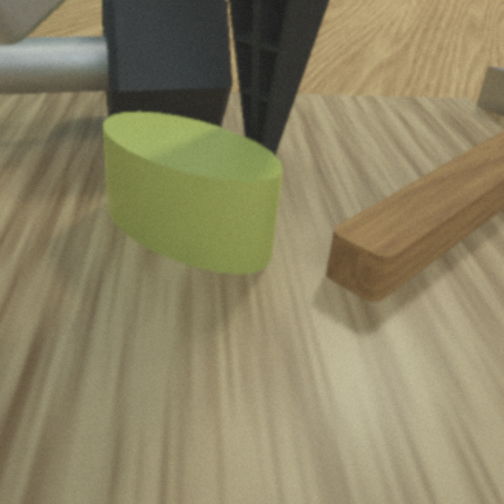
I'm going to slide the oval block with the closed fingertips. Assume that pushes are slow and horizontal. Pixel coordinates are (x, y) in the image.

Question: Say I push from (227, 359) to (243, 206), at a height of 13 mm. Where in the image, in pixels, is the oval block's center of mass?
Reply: (185, 187)

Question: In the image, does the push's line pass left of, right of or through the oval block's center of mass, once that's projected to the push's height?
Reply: Right of it

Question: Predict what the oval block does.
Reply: It slides, and turns counterclockwise by about 30° (seen from above).
